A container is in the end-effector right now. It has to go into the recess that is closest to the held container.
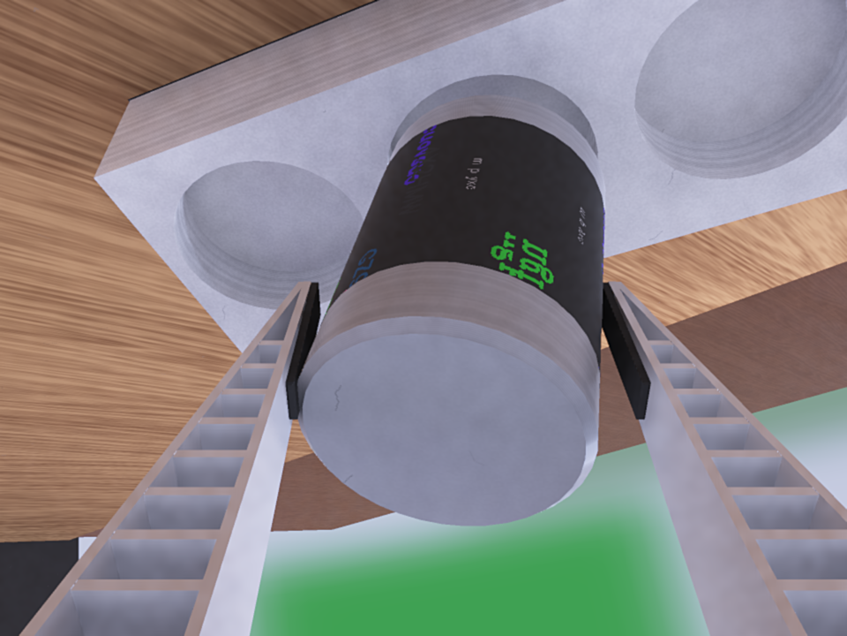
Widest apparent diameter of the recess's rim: 211 px
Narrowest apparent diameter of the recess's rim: 173 px
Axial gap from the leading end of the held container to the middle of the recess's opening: 13.7 mm
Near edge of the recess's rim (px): (482, 75)
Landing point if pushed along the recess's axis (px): (491, 161)
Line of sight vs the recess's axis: 36 degrees
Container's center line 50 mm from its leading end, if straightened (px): (508, 338)
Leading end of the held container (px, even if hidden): (494, 192)
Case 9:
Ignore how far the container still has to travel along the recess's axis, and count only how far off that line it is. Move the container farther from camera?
Yes
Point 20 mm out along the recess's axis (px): (496, 217)
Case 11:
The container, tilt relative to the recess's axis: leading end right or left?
Right
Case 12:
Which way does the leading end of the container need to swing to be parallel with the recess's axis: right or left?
Left
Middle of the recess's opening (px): (491, 170)
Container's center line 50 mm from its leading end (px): (466, 322)
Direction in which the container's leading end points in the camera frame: [0.18, -0.65, 0.74]
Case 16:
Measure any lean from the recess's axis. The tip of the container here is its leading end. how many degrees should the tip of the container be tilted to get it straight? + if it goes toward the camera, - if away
+6°
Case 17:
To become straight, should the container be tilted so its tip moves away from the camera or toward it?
It should be tilted so its tip moves toward the camera.
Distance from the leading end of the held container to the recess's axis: 2.9 mm
